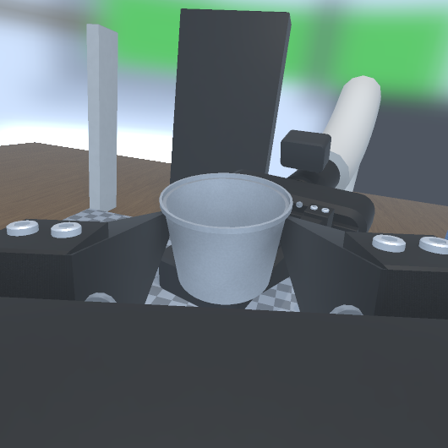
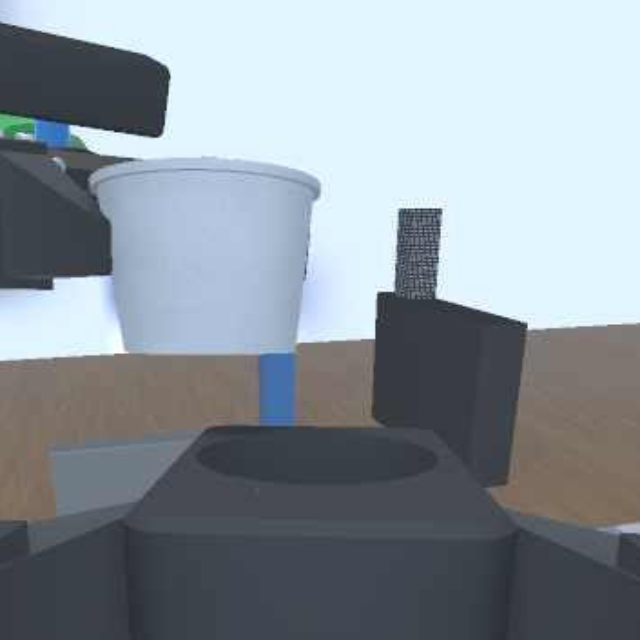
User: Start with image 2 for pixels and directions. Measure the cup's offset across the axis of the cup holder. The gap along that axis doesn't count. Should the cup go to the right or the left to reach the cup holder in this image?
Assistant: The right

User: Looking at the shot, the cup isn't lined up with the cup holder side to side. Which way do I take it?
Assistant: Right

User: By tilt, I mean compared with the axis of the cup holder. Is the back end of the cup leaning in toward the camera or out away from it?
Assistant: away

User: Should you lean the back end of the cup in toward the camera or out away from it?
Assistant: toward

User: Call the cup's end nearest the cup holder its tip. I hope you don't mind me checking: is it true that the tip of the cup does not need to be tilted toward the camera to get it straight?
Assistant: Yes

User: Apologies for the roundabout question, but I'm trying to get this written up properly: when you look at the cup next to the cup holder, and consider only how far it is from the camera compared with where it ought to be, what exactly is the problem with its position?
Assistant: It's too far from the camera

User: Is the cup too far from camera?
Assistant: Yes
